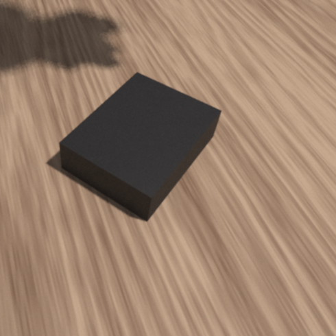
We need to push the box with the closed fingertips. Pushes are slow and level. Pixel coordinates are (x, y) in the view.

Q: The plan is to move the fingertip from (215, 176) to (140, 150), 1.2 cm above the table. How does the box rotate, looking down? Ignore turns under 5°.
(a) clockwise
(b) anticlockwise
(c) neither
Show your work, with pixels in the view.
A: In the view, it goes mostly left.
The center of mass is at (141, 139).
The push's line passes below the center of mass.
Pushing left, below the center of mass, turns it clockwise.
Answer: a
